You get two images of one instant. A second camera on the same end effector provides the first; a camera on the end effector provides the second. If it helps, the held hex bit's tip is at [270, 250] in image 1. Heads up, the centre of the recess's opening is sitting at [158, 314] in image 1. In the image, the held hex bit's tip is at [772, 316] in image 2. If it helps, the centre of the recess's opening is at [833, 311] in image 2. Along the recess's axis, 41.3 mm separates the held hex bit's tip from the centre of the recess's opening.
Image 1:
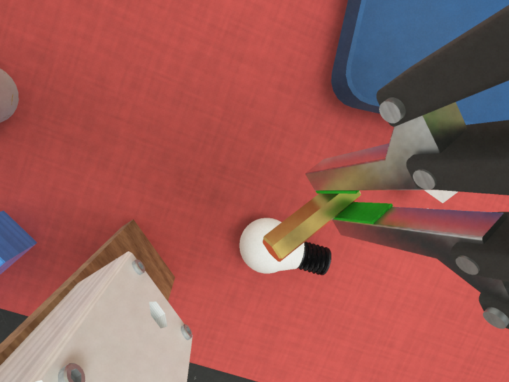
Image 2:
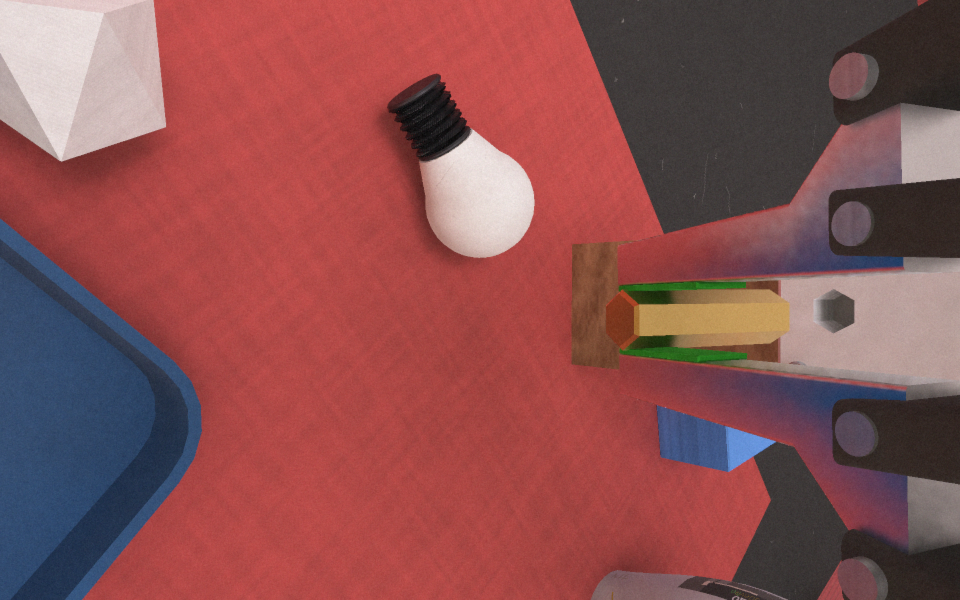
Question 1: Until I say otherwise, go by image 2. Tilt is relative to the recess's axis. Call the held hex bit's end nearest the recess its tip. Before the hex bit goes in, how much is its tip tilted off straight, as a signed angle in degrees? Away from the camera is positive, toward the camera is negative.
-16°
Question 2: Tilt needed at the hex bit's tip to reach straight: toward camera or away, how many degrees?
Away, 16°
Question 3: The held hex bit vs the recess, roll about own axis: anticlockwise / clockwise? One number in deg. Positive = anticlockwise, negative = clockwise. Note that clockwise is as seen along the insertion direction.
2
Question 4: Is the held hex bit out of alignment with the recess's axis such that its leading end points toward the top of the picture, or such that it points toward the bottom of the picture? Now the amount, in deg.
1 degree down
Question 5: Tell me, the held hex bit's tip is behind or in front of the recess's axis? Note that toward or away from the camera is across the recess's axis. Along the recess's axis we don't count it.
In front
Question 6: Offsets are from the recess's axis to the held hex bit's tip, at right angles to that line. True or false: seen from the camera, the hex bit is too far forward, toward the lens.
True
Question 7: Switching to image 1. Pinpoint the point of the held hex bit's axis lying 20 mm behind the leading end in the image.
[318, 212]
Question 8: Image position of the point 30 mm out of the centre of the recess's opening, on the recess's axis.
[238, 264]
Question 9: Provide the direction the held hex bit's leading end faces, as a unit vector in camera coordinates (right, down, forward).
[-0.78, 0.56, -0.28]
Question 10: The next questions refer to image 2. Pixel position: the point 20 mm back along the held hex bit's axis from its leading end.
[688, 318]
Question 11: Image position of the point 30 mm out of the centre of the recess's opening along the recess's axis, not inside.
[774, 314]
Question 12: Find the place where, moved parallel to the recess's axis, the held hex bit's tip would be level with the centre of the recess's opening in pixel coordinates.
[856, 311]
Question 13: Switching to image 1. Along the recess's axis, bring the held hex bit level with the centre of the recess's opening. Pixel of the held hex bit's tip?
[155, 322]
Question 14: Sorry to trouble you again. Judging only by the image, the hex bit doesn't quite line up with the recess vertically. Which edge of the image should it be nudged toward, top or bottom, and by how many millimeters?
Top, 1.7 mm
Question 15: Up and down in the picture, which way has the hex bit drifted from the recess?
Down
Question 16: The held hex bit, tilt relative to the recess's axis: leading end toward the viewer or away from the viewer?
Toward
